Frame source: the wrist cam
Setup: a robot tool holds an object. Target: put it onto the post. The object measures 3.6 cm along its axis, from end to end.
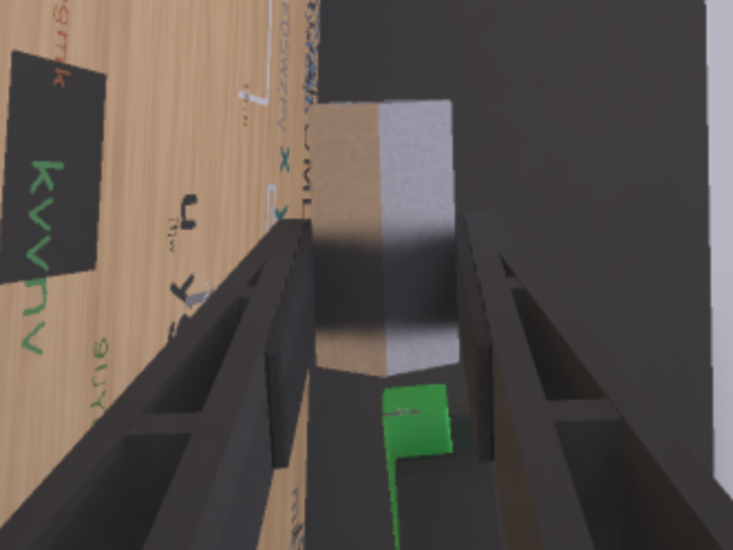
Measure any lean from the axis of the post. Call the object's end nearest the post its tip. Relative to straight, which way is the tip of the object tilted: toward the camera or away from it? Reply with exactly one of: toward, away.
toward
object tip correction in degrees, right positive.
4
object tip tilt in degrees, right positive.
-4
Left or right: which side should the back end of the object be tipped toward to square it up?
Left
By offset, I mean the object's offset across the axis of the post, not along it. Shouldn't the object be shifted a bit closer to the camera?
No
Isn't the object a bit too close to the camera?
Yes
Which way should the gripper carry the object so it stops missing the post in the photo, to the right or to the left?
It should carry it to the right.
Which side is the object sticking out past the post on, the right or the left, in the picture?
left
